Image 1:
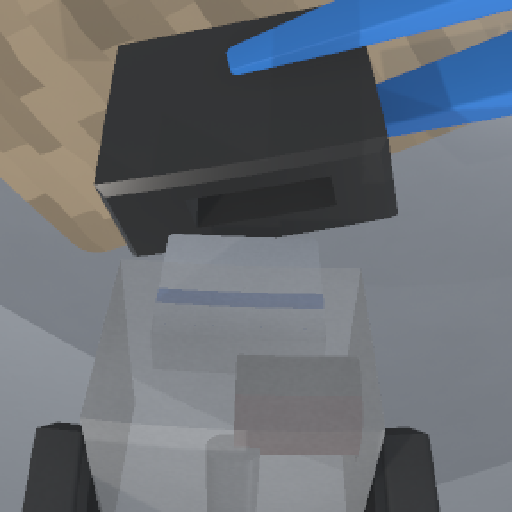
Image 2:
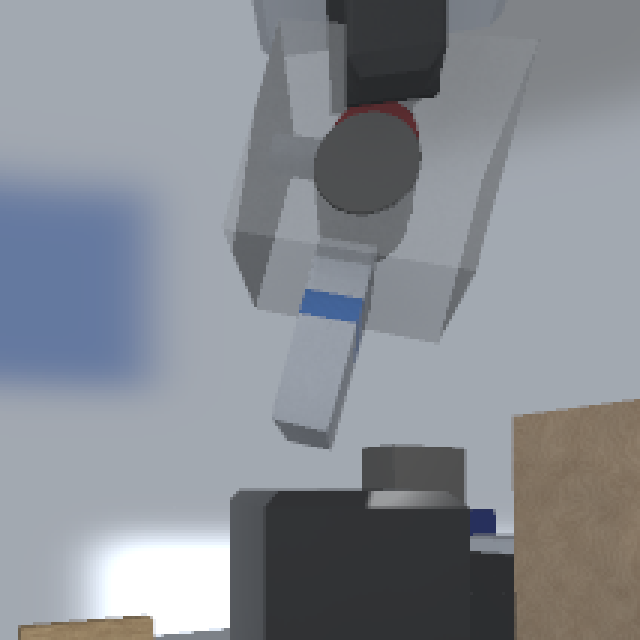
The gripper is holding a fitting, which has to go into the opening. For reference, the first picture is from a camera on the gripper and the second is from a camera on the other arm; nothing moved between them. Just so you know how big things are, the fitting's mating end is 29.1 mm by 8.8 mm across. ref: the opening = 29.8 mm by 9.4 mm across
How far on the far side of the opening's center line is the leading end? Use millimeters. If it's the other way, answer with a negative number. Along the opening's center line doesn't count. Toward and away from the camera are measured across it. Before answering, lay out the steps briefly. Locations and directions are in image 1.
Image 1: leading end at (242, 252), opening at (261, 203)
Image 2: leading end at (304, 436), opening at (330, 489)
Let g be the gap along the axis, d the offset away from image 1's camera, and s the offset to the right in image 1
s ≈ -4.1 mm
In image 1 it looks 9.9 mm out along the axis: 0.77 g + 0.64 d + 0.01 s = 9.9
In image 2 it looks -4.5 mm across the axis (right is positive): -1.0 d + 0.03 s = -4.5
Solving: g = 9.3 mm, d = 4.4 mm
Final answer: 4.4
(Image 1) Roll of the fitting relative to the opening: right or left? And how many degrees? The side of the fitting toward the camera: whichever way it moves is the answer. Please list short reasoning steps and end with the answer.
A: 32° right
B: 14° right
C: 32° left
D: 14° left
Across its leading end, its midline runs from (173, 249) to (312, 254)
Matched to the opening, that would run from (175, 262) to (311, 241)
So it's rolled about 14° right
Final answer: B
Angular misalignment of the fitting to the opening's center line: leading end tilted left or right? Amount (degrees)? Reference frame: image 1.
2° right
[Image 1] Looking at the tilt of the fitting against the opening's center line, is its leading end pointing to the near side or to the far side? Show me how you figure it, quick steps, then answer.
If it were straight, the fitting would be seen about 54° from end-on
It's seen about 39° from end-on
Its rear end leans 54 - 39 = 15° to the near side, so its leading end points to the far side
Final answer: far side
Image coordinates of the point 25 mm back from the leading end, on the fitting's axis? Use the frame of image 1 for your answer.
(238, 342)
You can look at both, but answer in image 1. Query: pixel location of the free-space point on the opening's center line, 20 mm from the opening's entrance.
(265, 284)
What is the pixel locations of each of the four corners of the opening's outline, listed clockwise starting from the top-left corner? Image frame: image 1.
(184, 200), (330, 176), (337, 205), (197, 227)
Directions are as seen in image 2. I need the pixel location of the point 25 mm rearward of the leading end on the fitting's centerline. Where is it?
(342, 297)
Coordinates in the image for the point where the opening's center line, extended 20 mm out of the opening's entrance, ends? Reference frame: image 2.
(330, 369)
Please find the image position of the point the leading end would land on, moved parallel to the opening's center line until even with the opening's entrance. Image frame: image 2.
(304, 489)
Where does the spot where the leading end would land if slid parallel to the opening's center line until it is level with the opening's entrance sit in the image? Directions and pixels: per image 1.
(241, 217)
